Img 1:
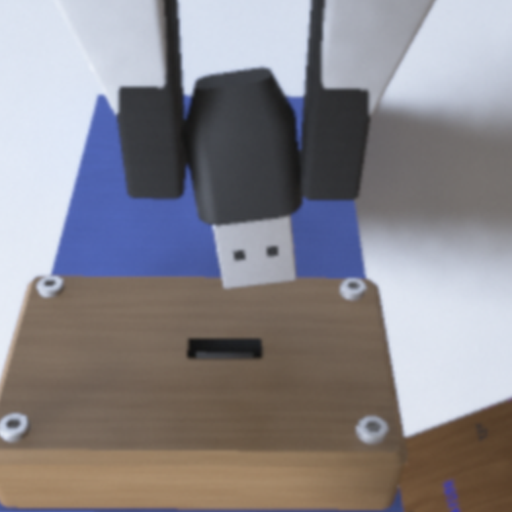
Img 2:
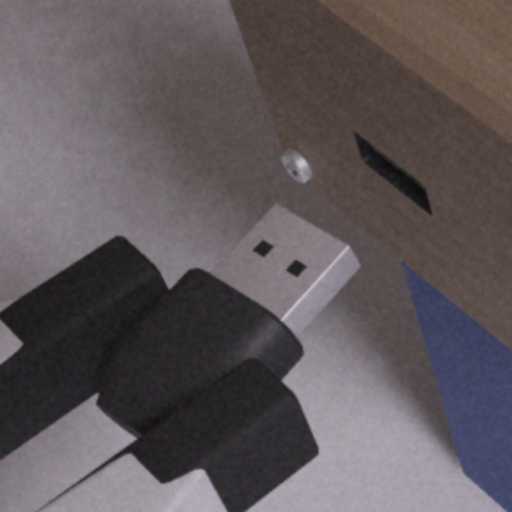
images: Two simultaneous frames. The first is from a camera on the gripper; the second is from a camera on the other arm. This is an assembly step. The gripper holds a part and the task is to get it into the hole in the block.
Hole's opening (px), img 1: [224, 348]
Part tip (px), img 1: [260, 278]
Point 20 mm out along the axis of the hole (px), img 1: [222, 247]
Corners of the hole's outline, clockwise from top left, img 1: [187, 337], [262, 338], [262, 359], [186, 359]
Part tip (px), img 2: [319, 233]
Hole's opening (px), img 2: [392, 173]
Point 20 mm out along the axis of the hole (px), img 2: [247, 274]
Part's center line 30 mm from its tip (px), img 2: [138, 429]
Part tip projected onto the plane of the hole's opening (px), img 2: [374, 195]
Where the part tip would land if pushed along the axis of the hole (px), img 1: [259, 316]
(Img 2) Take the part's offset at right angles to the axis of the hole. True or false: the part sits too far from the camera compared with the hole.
True
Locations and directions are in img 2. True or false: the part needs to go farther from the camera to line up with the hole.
False
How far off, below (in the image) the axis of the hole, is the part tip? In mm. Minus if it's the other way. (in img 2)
0.8
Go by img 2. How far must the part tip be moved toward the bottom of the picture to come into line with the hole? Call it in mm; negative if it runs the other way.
-0.8
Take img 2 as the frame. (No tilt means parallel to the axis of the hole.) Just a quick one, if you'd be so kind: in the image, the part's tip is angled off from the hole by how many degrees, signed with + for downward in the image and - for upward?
-12°
